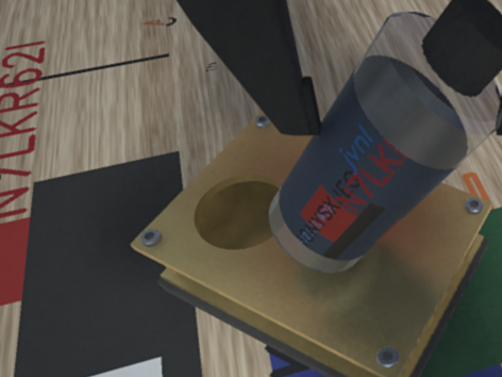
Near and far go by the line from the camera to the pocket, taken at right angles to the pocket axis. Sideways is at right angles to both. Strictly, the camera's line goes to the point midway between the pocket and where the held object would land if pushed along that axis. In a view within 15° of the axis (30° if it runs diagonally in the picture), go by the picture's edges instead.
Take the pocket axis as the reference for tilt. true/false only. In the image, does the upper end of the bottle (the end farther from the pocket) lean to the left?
false
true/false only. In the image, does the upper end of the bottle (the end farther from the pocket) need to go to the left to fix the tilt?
true
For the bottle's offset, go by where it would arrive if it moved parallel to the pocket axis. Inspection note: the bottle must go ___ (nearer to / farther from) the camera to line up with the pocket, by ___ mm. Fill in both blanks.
Farther from, 27 mm
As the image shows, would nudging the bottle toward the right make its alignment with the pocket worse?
Yes
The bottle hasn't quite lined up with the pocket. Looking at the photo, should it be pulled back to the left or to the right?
It should be pulled back to the left.
